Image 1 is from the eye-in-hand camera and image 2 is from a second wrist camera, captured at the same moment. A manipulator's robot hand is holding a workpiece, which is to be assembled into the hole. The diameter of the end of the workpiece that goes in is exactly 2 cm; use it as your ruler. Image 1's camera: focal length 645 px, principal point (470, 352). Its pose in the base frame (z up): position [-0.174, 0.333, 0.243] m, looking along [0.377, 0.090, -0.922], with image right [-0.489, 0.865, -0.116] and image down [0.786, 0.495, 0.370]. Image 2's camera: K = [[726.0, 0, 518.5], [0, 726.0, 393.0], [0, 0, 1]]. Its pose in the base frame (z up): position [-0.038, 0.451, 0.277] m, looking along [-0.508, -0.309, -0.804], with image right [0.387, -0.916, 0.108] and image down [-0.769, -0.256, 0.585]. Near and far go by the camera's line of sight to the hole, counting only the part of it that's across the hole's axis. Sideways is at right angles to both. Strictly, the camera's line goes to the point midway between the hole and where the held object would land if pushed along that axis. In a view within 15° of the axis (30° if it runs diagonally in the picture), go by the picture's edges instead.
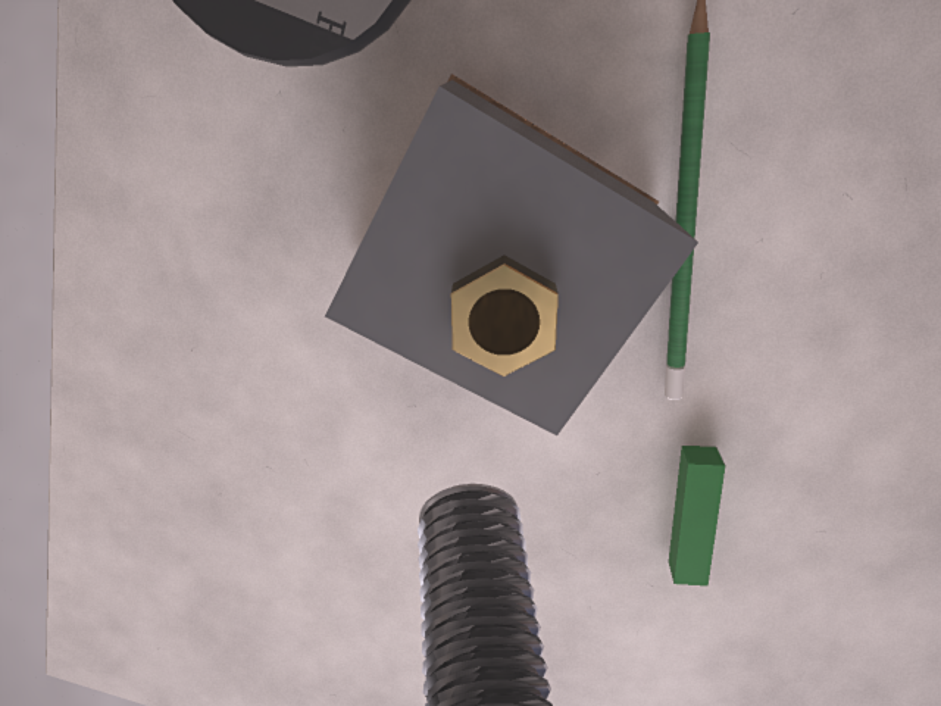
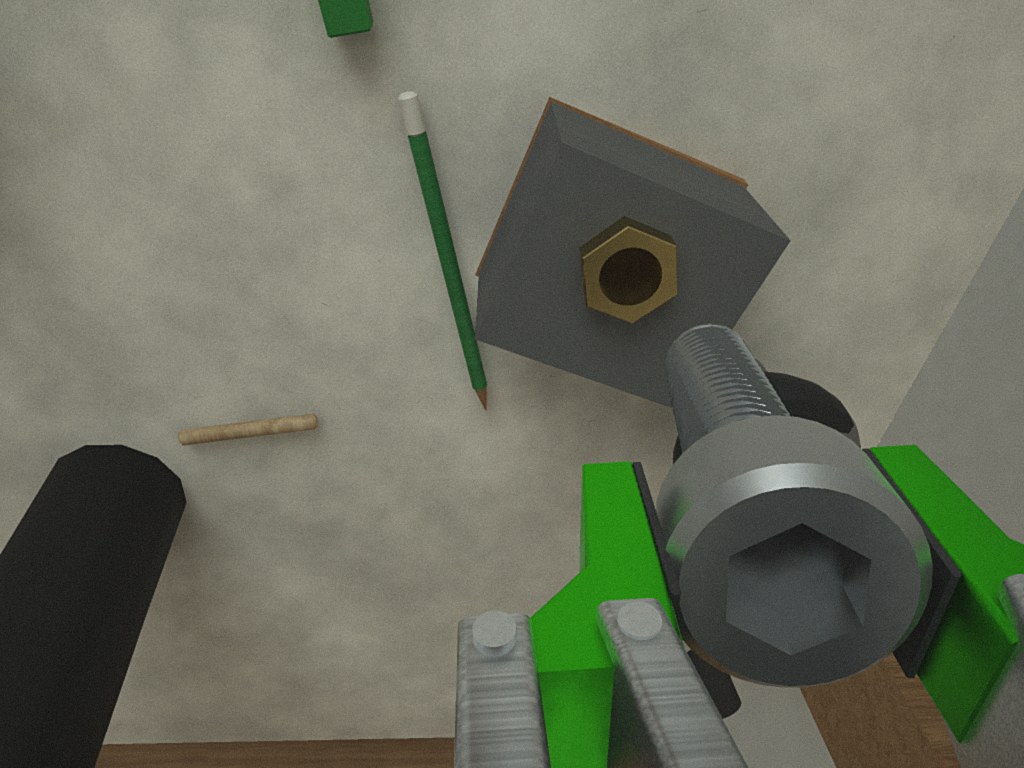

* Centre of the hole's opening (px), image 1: (504, 322)
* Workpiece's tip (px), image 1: (468, 513)
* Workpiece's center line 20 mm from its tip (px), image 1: (478, 611)
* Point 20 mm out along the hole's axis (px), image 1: (505, 351)
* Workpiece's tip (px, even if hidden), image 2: (707, 363)
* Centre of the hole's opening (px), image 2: (630, 277)
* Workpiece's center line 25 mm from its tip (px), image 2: (721, 398)
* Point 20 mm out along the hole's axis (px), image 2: (640, 305)
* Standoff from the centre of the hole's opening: 72.4 mm
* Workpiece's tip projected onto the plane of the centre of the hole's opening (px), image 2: (653, 243)
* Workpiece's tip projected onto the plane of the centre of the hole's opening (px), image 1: (477, 356)

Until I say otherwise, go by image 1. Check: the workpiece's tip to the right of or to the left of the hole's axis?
Left

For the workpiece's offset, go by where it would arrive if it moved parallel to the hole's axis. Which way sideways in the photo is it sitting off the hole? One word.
left

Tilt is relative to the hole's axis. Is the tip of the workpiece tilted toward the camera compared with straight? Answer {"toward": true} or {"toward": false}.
{"toward": true}

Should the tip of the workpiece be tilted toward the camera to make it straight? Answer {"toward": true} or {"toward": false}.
{"toward": false}

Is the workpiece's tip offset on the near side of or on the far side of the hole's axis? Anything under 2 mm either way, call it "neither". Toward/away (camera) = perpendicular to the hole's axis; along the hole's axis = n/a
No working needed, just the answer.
Far side

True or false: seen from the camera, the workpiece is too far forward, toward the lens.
False

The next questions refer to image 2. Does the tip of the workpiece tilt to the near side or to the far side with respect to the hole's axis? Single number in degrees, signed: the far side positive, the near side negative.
+17

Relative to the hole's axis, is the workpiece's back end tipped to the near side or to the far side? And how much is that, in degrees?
17 deg to the near side

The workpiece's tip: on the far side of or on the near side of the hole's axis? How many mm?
7.8 mm to the near side

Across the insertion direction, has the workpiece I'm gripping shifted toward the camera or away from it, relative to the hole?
It has shifted toward the camera.

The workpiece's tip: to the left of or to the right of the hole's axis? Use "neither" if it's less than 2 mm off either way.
Right

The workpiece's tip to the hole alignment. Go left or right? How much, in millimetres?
10.5 mm left

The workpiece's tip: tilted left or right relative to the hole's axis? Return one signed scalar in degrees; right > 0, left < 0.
+2

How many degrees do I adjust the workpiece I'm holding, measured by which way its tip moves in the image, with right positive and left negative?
-2°
